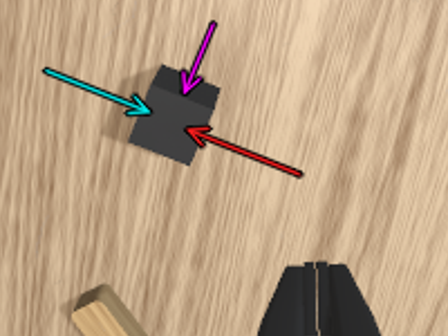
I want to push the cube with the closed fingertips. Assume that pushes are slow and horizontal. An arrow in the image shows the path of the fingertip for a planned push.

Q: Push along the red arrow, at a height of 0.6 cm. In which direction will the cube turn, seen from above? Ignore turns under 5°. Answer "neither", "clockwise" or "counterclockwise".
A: clockwise
